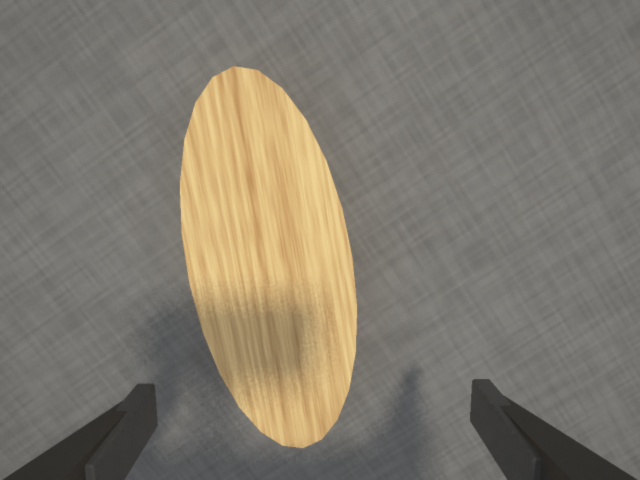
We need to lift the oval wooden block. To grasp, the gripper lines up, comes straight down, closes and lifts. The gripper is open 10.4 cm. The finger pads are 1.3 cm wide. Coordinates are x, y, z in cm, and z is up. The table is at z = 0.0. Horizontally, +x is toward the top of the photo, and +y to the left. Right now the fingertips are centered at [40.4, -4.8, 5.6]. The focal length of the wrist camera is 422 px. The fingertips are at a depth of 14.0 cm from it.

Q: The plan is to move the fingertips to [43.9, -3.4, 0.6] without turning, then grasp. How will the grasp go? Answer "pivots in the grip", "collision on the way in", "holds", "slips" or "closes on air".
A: holds

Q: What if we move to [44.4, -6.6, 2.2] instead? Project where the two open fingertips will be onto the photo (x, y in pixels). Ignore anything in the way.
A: [227, 264] and [489, 261]

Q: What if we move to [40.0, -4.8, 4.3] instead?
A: [170, 393] and [457, 389]
